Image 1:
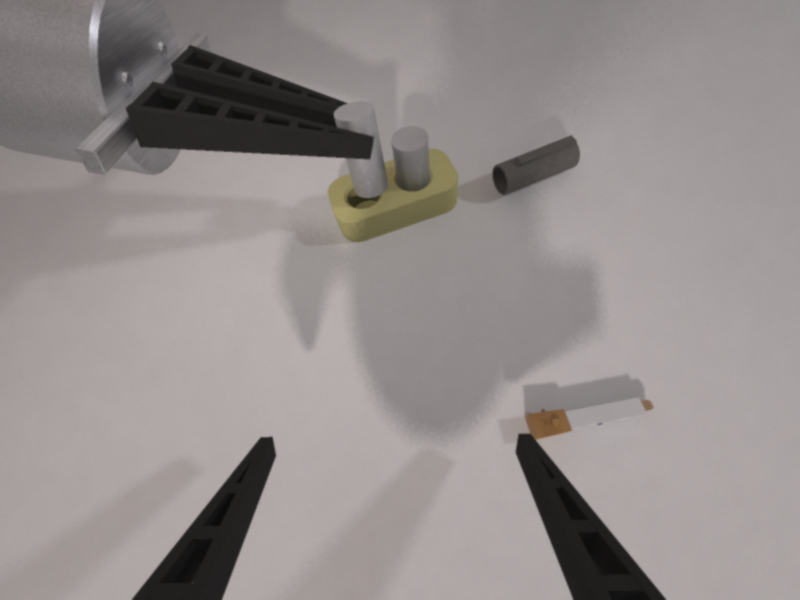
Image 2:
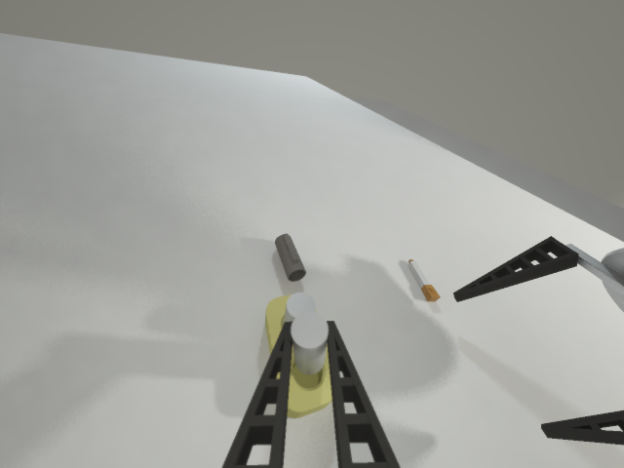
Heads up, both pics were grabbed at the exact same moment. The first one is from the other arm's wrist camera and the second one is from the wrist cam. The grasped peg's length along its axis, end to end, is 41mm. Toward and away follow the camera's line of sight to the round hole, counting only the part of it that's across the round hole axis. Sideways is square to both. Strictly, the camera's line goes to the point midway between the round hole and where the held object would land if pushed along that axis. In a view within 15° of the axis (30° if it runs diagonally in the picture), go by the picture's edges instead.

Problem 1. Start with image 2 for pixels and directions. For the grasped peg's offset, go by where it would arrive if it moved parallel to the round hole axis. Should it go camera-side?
Yes.
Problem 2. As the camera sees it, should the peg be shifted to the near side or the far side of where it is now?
the near side
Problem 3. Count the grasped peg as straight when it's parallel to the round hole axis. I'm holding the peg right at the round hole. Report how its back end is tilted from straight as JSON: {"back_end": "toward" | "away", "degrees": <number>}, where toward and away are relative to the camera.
{"back_end": "toward", "degrees": 5}
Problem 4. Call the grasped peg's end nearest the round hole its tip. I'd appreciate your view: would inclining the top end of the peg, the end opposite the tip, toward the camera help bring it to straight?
No
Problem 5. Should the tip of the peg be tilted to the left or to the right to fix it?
The tip should be tilted to the left.
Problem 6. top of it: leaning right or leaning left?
left
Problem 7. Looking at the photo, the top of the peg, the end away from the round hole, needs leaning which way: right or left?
right
